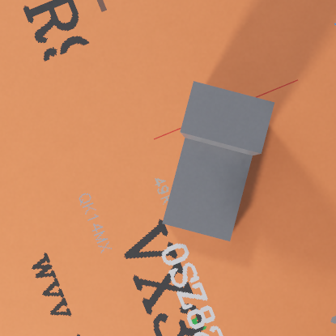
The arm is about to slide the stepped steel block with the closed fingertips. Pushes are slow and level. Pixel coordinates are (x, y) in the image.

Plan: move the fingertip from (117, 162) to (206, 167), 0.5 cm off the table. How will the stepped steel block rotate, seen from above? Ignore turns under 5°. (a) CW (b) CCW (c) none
b
